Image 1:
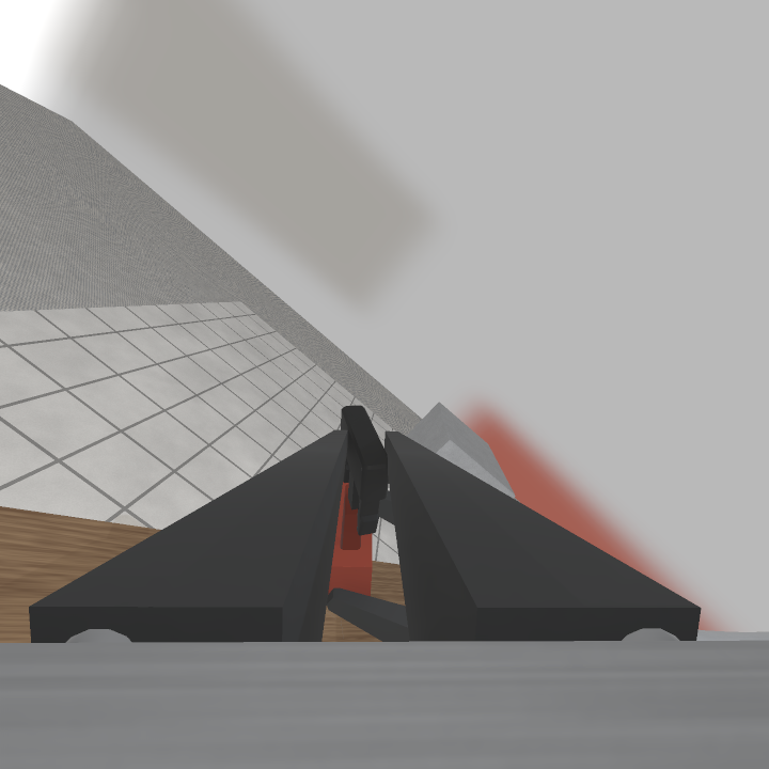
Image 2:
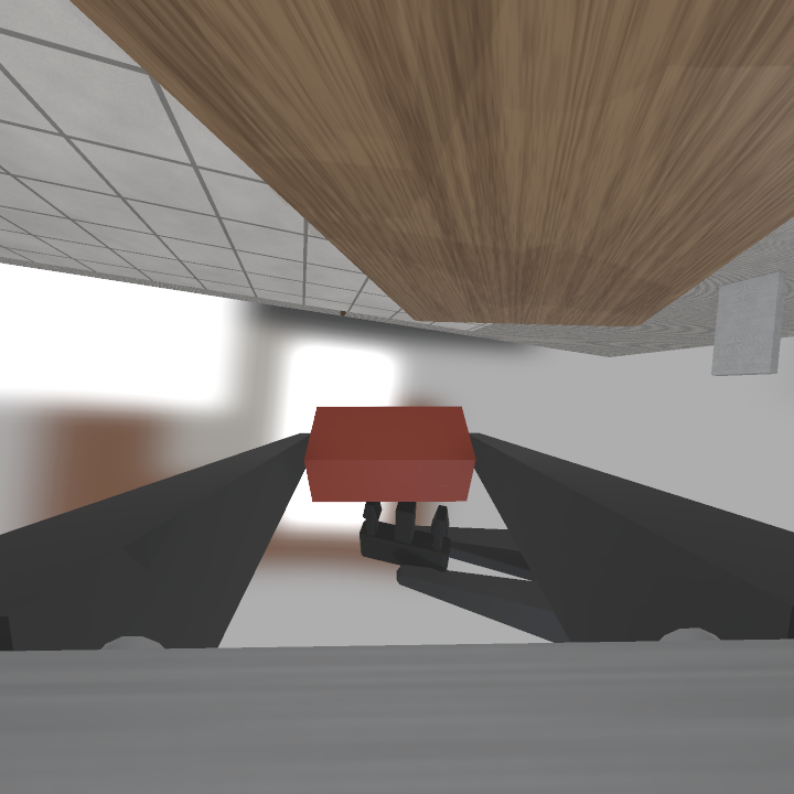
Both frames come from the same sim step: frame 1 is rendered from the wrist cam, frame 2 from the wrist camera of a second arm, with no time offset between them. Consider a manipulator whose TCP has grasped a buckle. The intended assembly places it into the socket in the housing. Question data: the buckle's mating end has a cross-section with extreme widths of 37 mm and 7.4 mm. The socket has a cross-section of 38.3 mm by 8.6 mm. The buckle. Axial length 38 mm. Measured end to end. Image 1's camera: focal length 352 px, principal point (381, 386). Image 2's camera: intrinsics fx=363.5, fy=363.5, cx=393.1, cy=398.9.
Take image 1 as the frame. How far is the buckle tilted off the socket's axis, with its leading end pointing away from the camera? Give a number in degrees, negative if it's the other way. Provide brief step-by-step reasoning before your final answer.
If it were straight, the buckle would be seen about 44° from end-on
It's seen about 44° from end-on
Its rear end leans 44 - 44 = 0°
So: 0
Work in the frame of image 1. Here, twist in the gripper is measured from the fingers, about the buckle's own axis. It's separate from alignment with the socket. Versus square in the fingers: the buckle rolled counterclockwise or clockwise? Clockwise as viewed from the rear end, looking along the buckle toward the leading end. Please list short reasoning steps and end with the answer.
Across its leading end, its midline runs from (349, 504) to (366, 501)
Square in the fingers, that would run from (349, 502) to (366, 503)
So it's rolled about 15° counterclockwise
So: counterclockwise
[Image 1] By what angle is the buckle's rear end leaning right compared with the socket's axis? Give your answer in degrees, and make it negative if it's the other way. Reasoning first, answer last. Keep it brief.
Leading end at (357, 502)
30 mm back along its center line: (362, 447)
If it were straight, that would be at (359, 447)
The difference has a component of 3.0 px right
At about 2.53 px/mm, that's 3.0 / 2.53 = 1.2 mm
Its rear end leans asin(1.2 / 30) = 2° that way, so its leading end points left
So: 2
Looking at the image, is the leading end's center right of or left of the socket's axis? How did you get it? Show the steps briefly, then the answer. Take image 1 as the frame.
Leading end at (357, 502), socket at (352, 513)
Gap along the axis ≈ 11.2 mm
Pushed straight in, it lands at (357, 521)
Its miss has a component of 5.3 px right
Scale that way ≈ 2.21 px/mm
Offset = 5.3 / 2.21 = 2.4 mm
So: right
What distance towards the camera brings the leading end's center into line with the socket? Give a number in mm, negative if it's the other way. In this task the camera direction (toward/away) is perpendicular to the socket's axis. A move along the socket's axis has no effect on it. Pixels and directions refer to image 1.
-4.4
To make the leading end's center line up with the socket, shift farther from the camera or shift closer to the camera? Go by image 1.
farther
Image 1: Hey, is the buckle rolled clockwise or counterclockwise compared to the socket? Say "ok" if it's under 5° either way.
counterclockwise
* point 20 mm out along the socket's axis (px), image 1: (352, 480)
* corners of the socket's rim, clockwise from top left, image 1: (345, 484), (362, 484), (360, 550), (339, 549)
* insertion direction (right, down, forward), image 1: [-0.05, 0.89, 0.46]
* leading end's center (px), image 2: (406, 505)
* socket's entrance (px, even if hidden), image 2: (395, 482)
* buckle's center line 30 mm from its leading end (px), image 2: (404, 547)
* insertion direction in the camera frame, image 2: [0.02, -0.79, -0.61]
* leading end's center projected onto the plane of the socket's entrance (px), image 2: (407, 487)
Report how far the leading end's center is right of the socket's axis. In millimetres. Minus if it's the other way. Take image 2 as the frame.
4.5
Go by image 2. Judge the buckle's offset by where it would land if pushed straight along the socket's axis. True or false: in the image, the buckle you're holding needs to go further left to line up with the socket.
True
